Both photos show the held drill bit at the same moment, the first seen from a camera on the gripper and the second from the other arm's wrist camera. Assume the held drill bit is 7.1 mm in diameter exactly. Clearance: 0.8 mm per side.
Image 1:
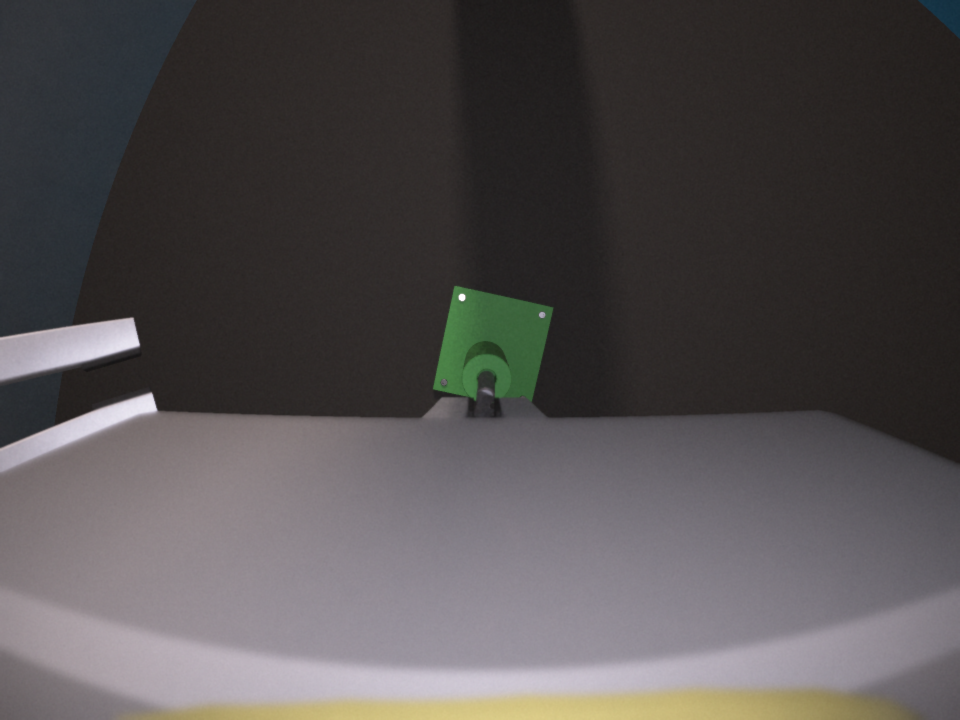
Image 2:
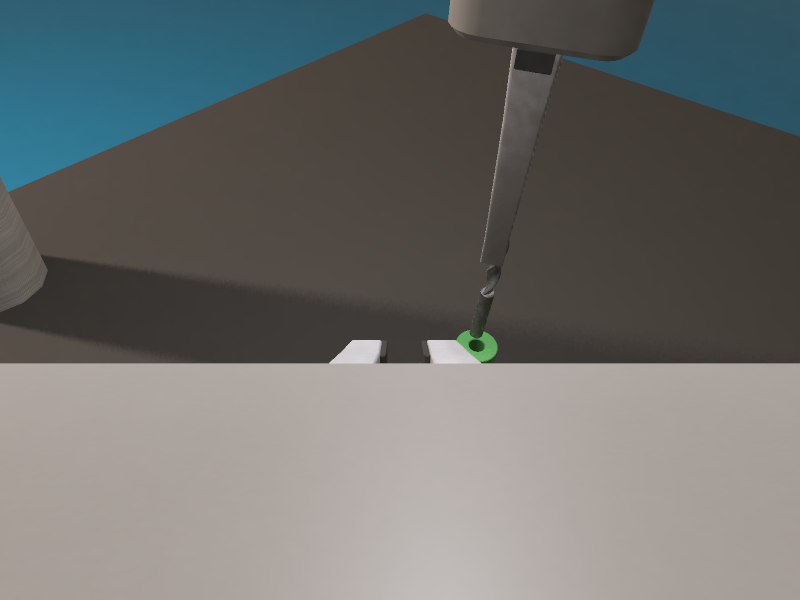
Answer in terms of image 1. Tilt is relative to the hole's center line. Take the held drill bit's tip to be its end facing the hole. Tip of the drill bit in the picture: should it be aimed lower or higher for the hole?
lower

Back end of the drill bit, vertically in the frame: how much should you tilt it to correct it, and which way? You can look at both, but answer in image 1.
3°, up

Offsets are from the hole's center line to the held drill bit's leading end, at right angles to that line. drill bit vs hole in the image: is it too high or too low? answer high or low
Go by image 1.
high
